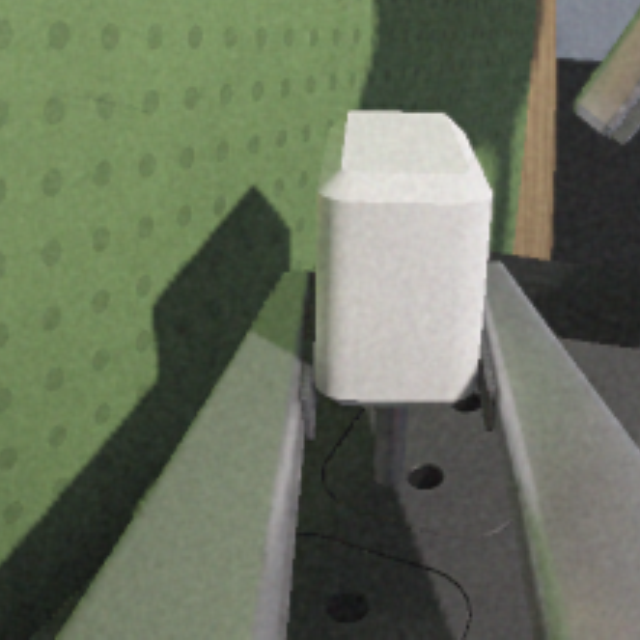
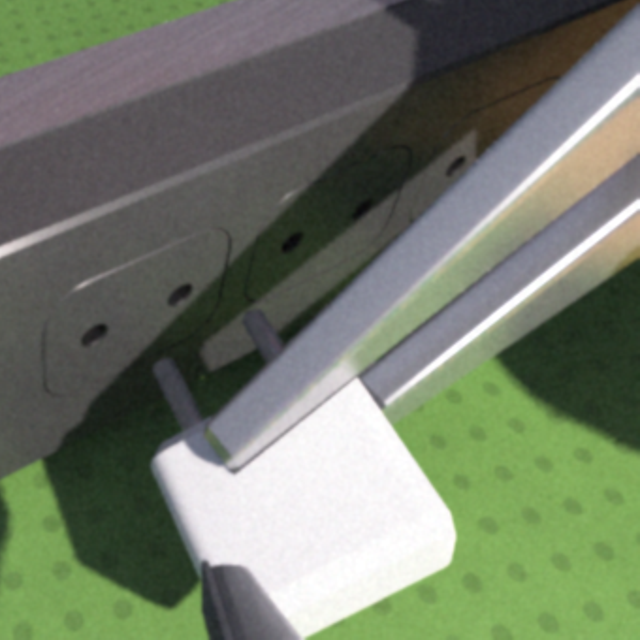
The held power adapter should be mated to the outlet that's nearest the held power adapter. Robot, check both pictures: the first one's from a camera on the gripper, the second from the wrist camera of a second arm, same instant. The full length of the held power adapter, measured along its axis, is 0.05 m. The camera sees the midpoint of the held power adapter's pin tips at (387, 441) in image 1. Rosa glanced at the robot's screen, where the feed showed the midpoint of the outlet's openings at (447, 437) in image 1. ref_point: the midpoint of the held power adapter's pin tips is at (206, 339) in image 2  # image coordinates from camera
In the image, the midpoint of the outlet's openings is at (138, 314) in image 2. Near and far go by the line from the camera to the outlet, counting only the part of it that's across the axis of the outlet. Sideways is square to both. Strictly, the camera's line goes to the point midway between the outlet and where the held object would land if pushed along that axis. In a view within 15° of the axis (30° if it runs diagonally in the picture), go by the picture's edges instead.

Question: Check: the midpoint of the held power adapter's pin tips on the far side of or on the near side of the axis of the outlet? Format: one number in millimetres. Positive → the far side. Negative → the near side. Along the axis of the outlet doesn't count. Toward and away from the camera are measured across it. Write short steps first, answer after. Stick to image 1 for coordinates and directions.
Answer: Image 1: tip at (387, 441), outlet at (447, 437)
Image 2: tip at (206, 339), outlet at (138, 314)
Let g be the gap along the axis, d the offset away from image 1's camera, and s the offset to the right in image 1
s ≈ -9.5 mm
In image 1 it looks -0.7 mm out along the axis: 0.68 g + 0.73 d + 0.04 s = -0.7
In image 2 it looks 7.0 mm across the axis (right is positive): -1.0 d + 0.06 s = 7.0
Solving: g = 7.7 mm, d = -7.6 mm
=> -7.6

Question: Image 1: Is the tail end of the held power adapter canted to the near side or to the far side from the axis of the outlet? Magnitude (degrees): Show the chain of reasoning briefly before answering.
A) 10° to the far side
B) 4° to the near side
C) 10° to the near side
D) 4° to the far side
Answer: If it were straight, the held power adapter would be seen about 43° from end-on
It's seen about 53° from end-on
Its tail end leans 53 - 43 = 10° to the far side, so its tip points to the near side
=> A

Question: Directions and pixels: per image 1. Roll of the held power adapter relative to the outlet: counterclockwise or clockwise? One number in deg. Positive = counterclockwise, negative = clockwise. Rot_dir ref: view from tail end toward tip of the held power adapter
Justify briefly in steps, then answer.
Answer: Across its tip, its midline runs from (373, 441) to (400, 441)
Matched to the outlet, that would run from (374, 438) to (399, 445)
So it's rolled about 25° counterclockwise
=> 25
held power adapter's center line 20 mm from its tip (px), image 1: (392, 333)
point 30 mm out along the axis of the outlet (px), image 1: (447, 300)
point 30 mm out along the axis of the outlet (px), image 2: (241, 442)
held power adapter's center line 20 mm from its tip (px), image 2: (256, 430)
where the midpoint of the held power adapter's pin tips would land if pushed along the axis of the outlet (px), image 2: (182, 311)
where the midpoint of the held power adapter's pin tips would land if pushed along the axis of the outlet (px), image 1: (388, 472)

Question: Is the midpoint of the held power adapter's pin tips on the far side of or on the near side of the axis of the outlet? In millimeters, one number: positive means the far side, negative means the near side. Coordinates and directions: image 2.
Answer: 10.0

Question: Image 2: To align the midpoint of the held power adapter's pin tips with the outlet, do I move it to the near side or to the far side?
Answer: near side

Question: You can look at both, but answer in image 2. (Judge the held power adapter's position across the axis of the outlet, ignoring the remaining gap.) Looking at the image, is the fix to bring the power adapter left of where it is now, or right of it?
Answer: The fix is to bring it left.
